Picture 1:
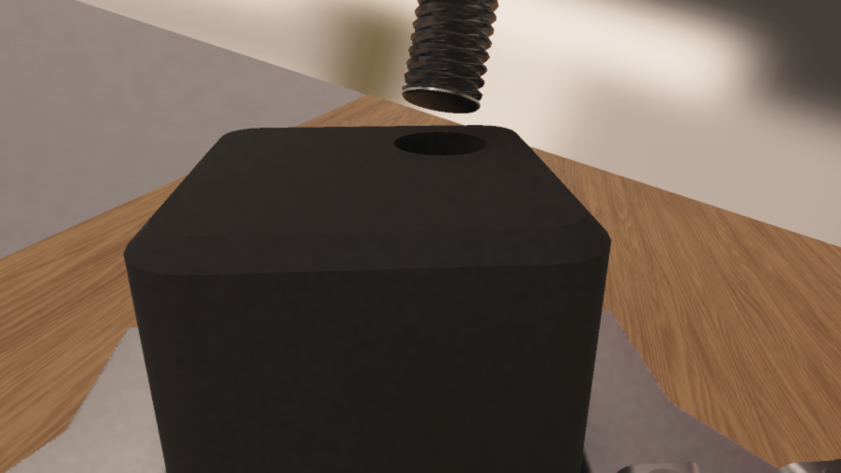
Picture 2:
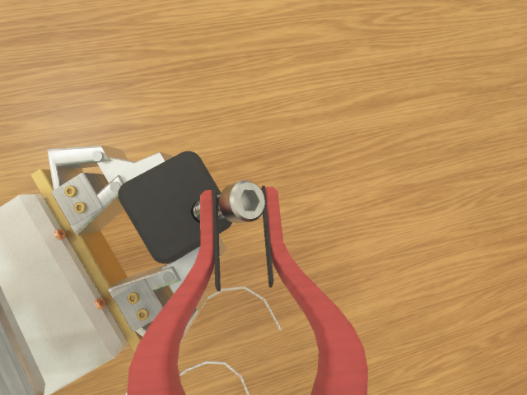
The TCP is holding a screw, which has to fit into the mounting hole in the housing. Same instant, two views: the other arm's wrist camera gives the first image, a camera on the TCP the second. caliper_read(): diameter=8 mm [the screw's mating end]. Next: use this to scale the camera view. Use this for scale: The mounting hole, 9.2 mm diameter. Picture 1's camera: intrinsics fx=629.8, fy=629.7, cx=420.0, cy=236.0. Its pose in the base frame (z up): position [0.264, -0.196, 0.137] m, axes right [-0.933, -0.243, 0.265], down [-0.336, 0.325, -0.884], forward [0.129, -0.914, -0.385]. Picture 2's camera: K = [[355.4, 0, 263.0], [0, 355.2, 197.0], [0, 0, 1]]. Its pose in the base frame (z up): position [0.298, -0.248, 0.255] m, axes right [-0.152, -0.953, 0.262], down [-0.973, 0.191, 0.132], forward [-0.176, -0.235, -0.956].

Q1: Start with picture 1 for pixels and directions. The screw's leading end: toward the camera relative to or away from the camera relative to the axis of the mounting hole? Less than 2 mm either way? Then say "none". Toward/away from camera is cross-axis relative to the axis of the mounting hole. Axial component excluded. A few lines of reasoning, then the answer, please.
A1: Tip at [440, 103], mounting hole at [440, 142]
Gap along the axis ≈ 3.9 mm
Pushed straight in, it lands at [439, 143]
Its miss has a component of 0.5 px toward the camera
Scale that way ≈ 2.57 px/mm
Offset = 0.5 / 2.57 = 0.2 mm
Final answer: none
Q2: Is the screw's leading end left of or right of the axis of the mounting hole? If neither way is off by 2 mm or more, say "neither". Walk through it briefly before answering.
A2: Tip at [440, 103], mounting hole at [440, 142]
Gap along the axis ≈ 3.9 mm
Pushed straight in, it lands at [439, 143]
Its miss has a component of 0.2 px left
Scale that way ≈ 10.1 px/mm
Offset = 0.2 / 10.1 = 0.0 mm
Final answer: neither
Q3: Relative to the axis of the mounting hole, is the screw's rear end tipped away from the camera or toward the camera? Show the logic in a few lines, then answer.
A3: If it were straight, the screw would be seen about 79° from end-on
It's seen about 103° from end-on
Its rear end leans 103 - 79 = 24° away from the camera, so its tip points toward the camera
Final answer: Away
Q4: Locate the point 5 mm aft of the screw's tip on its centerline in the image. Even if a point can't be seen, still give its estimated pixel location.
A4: [449, 52]
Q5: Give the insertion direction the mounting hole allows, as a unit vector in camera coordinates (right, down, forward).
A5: [0.00, 0.92, 0.39]
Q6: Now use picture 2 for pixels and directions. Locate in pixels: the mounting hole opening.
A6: [203, 211]
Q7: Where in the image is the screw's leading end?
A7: [202, 210]
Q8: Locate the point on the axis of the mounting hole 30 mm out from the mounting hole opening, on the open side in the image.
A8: [202, 204]
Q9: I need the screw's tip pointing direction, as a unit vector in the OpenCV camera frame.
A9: [-0.57, 0.12, 0.81]
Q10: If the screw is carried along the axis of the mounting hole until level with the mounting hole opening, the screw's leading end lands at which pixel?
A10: [202, 211]
